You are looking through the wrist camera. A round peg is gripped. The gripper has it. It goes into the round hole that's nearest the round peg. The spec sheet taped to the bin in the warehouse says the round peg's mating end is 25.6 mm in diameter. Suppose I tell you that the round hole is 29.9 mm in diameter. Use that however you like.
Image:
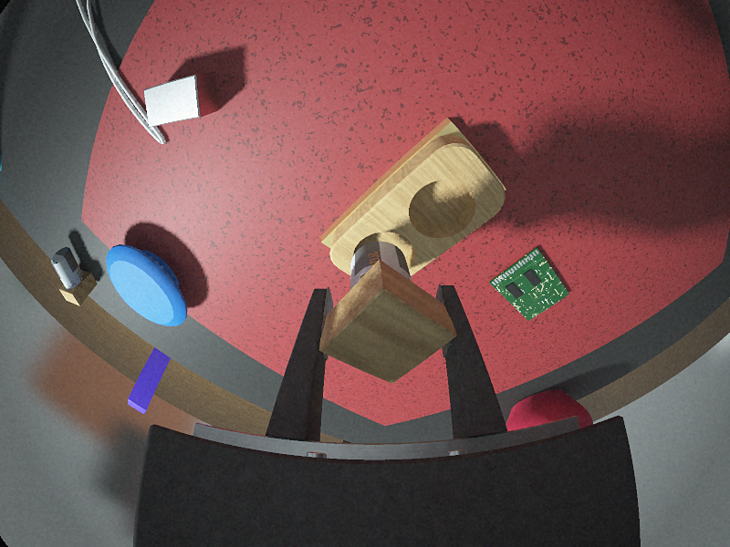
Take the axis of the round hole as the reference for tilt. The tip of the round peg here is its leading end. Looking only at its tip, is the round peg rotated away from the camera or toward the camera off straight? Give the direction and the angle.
Away from the camera, 11°
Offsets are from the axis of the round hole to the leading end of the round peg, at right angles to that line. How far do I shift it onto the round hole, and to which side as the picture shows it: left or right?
3.0 mm to the right
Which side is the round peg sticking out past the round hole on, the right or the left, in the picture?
left
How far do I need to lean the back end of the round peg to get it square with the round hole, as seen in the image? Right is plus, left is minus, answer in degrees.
-3°
